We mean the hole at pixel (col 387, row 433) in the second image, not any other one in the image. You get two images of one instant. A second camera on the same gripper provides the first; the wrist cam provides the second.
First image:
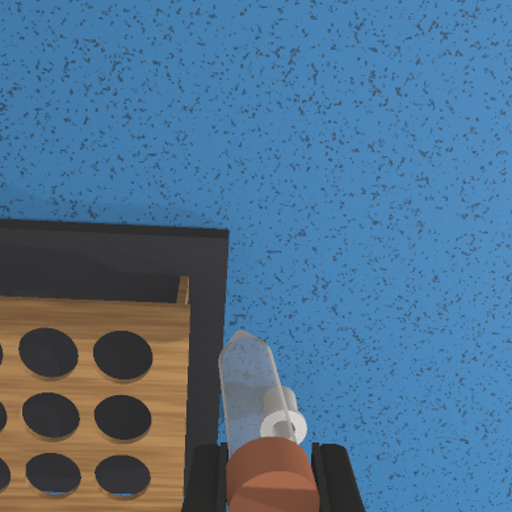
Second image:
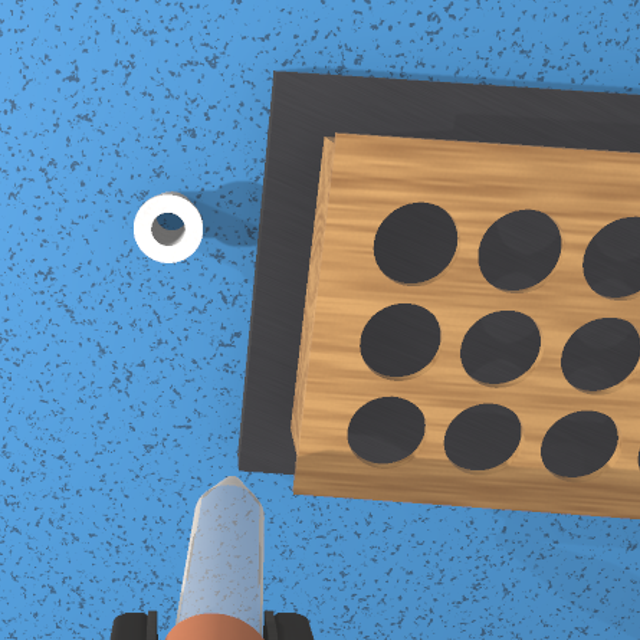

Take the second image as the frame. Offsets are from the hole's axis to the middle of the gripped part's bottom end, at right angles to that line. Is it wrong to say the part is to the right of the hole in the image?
Yes
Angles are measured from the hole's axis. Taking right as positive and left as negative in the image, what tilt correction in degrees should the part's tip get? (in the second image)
-4°
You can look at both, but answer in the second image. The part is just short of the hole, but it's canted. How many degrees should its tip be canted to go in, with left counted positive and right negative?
+4°
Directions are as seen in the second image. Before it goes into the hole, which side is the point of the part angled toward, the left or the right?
It's angled toward the right.
